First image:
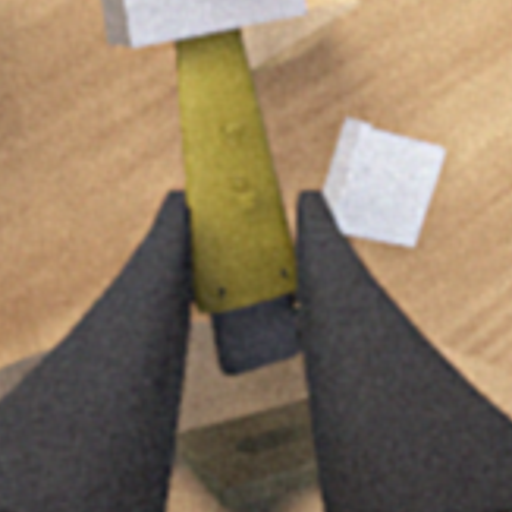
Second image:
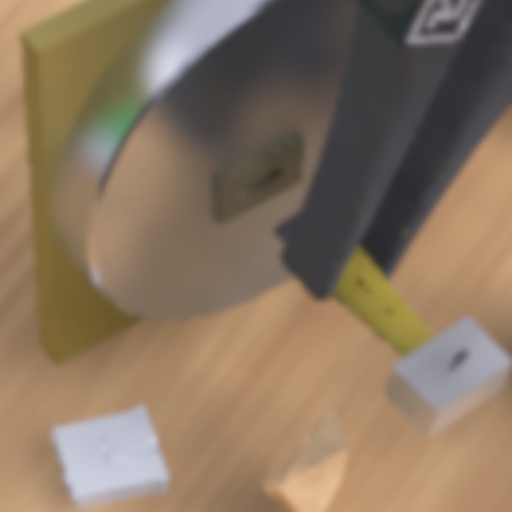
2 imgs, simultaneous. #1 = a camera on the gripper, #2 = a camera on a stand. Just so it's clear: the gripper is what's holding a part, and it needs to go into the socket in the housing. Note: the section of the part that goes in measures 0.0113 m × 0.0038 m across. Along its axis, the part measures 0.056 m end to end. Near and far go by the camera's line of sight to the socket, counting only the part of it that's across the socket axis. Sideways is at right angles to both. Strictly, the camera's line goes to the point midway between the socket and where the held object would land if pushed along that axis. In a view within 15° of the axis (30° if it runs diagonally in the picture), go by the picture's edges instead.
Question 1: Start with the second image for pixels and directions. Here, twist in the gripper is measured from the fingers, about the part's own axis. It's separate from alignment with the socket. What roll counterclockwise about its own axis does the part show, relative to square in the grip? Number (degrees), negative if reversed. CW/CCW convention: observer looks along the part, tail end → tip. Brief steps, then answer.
Across its tip, its midline runs from (273, 230) to (310, 207)
Square in the fingers, that would run from (277, 223) to (307, 214)
So it's rolled about 23° counterclockwise
So: 23
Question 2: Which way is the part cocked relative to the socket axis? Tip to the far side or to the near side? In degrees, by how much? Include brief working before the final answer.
If it were straight, the part would be seen about 59° from end-on
It's seen about 70° from end-on
Its tail end leans 70 - 59 = 11° to the far side, so its tip points to the near side
So: 11 degrees to the near side
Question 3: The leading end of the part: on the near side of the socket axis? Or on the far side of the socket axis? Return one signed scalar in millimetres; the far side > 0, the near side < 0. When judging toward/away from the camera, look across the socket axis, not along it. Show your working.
The second image: tip at (292, 218), socket at (262, 182)
The first image: tip at (261, 362), socket at (276, 438)
Let g be the gap along the axis, d the offset away from the second image's camera, and s the offset to the right in the second image
s ≈ -0.7 mm
In the second image it looks 10.0 mm out along the axis: 0.85 g + 0.52 d = 10.0
In the first image it looks -2.1 mm across the axis (right is positive): -0.84 d - 0.54 s = -2.1
Solving: g = 10.0 mm, d = 3.0 mm
So: 3.0
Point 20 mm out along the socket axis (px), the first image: (278, 296)
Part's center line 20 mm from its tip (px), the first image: (236, 210)
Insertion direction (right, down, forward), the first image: [0.00, 0.97, 0.23]
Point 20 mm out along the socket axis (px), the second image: (318, 241)
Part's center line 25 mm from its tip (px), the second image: (370, 298)
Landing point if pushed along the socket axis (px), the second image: (264, 189)
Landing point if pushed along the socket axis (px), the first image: (261, 429)
